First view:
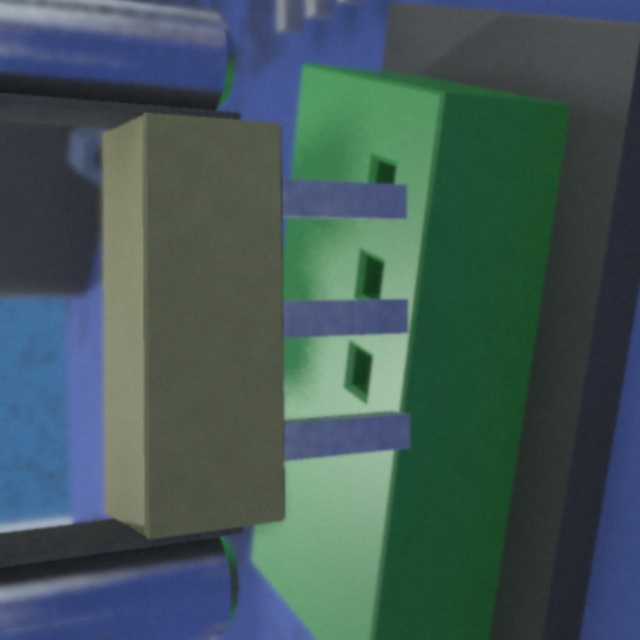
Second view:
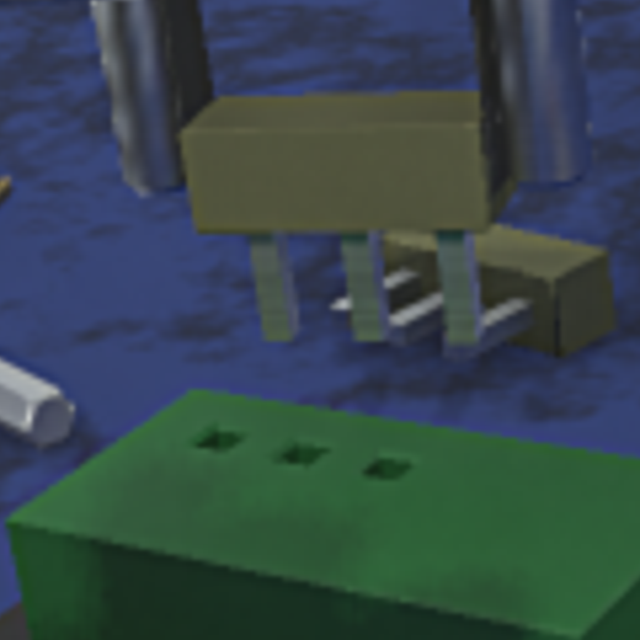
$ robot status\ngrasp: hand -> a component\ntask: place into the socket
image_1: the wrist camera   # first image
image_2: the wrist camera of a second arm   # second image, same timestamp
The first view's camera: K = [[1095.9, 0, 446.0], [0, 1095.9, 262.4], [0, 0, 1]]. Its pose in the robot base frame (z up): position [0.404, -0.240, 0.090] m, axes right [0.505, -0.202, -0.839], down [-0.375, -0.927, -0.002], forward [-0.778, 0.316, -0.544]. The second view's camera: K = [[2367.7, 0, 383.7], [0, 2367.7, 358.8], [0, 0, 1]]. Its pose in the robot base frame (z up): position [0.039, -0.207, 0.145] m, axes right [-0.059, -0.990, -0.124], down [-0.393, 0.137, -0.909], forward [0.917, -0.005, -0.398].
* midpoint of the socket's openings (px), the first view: [369, 279]
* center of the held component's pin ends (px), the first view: [399, 315]
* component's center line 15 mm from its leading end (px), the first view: [268, 319]
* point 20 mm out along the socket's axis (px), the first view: [214, 280]
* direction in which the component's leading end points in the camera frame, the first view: [0.84, 0.00, 0.54]
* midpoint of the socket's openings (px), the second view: [301, 450]
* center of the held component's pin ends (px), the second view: [373, 336]
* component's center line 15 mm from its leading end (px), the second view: [357, 223]
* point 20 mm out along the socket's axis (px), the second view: [277, 295]
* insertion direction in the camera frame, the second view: [0.12, 0.91, 0.40]
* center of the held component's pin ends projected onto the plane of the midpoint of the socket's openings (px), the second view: [379, 384]
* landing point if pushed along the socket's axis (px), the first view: [451, 314]
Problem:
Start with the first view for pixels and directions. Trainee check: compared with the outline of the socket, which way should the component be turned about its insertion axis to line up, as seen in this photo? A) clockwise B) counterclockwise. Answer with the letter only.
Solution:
A
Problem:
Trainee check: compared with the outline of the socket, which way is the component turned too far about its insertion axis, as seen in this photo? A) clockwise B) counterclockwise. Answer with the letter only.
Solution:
B
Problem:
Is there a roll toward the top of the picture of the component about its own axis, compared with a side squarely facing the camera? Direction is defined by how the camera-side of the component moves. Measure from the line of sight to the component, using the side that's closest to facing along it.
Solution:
no
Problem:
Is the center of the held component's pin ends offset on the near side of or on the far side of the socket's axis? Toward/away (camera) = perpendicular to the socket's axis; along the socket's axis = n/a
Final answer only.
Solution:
near side
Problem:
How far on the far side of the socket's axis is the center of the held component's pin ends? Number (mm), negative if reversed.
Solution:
-18.5
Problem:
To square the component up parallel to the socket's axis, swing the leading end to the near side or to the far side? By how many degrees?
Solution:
0.0°
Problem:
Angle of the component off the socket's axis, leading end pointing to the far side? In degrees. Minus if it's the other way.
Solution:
0.0
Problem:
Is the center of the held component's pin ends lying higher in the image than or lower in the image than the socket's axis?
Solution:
lower
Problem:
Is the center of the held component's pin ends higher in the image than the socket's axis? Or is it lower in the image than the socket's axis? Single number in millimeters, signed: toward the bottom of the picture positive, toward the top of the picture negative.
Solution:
4.2
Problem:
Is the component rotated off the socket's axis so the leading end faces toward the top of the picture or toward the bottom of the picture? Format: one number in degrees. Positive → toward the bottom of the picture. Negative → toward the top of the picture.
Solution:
0.0
